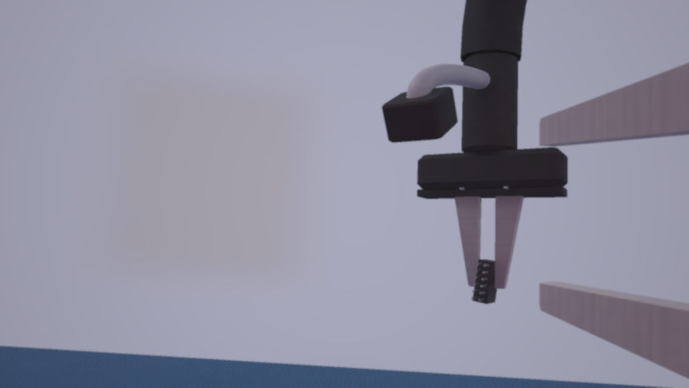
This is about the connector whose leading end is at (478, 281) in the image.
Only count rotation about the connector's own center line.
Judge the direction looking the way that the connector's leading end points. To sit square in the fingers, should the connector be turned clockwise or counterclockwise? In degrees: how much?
clockwise, 8°
